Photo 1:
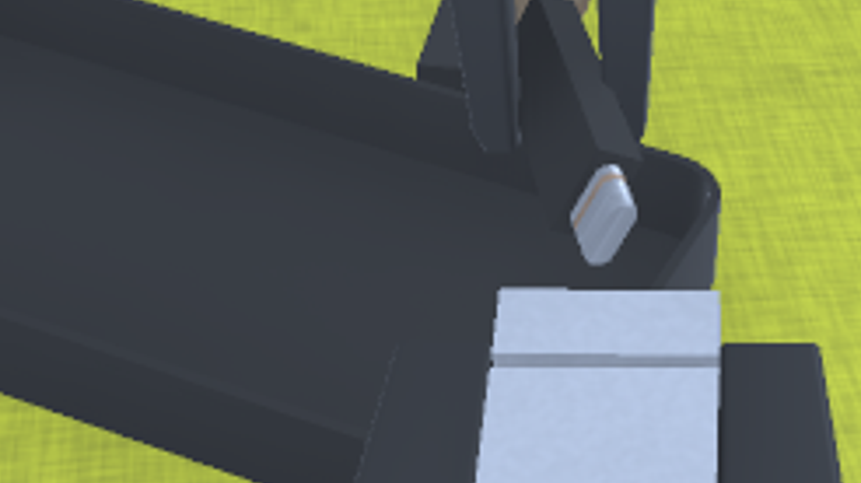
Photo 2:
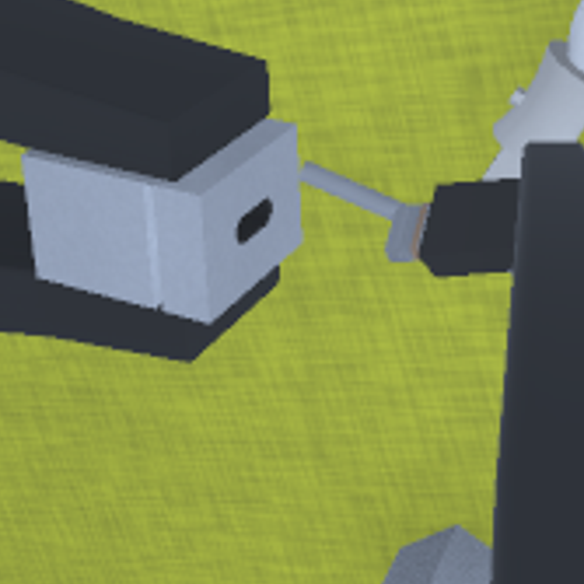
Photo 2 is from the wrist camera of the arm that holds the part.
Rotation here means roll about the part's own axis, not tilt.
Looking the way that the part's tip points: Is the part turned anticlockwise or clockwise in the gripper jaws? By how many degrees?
31.3° anticlockwise

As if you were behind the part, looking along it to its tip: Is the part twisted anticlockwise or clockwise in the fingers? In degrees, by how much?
31.3° anticlockwise
